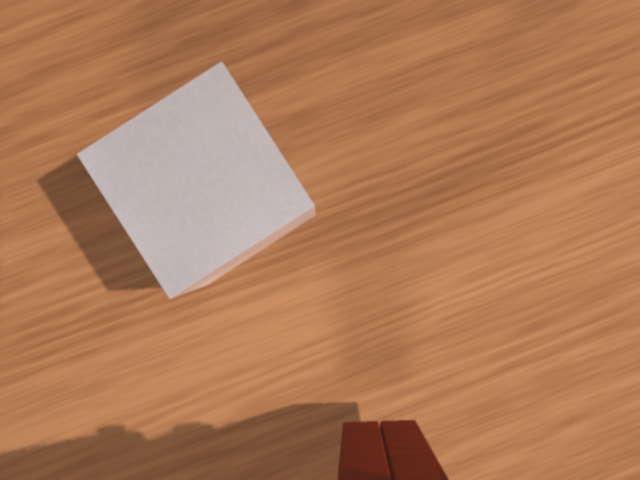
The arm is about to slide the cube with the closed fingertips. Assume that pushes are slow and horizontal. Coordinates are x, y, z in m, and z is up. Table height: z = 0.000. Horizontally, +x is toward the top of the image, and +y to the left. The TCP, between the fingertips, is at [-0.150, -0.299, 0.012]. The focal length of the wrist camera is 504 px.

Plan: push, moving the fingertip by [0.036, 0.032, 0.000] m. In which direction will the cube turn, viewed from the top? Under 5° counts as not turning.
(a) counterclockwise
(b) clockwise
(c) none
b
